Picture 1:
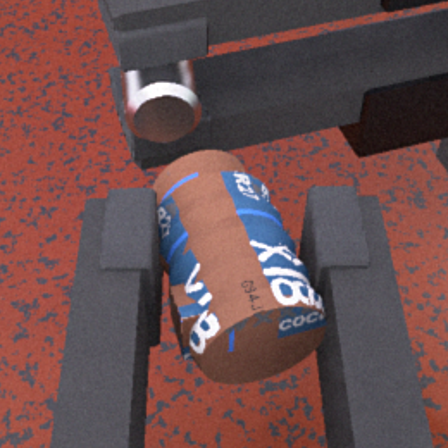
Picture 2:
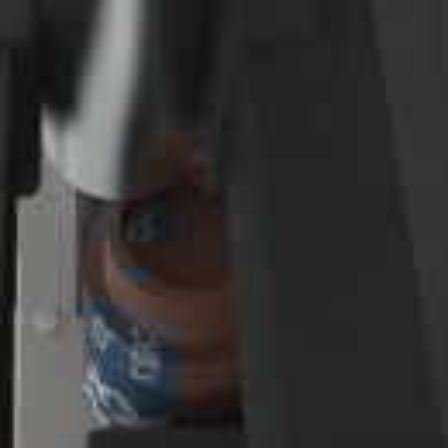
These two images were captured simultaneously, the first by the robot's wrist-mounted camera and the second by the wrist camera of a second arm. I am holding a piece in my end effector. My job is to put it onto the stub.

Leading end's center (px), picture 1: (198, 186)
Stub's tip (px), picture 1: (164, 119)
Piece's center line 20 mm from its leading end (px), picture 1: (228, 258)
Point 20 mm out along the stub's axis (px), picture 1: (174, 187)
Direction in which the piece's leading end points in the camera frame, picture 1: [-0.30, -0.73, 0.61]
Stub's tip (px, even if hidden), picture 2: (119, 135)
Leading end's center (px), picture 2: (194, 224)
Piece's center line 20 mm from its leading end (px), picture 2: (184, 308)
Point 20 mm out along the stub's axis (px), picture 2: (115, 207)
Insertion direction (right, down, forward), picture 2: [0.00, -0.52, -0.86]
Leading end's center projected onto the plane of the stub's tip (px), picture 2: (201, 181)
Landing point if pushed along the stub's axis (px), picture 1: (191, 146)
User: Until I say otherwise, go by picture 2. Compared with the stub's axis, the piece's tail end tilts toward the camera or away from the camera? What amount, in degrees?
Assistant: 9 degrees toward
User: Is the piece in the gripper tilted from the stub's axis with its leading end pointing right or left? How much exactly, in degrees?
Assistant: 1 degree left
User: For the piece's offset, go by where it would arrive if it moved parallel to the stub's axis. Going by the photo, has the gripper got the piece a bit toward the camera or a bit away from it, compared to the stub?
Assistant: A bit toward the camera, 4.2 mm.
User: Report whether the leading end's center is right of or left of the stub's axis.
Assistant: Right
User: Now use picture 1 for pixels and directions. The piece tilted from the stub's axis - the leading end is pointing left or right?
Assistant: Left
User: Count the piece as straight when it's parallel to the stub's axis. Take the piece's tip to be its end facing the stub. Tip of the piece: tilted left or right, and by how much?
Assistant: Left by 9°
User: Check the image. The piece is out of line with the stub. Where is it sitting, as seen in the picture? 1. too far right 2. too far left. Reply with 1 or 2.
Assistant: 1
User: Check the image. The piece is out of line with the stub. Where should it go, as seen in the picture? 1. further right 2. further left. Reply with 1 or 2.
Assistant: 2
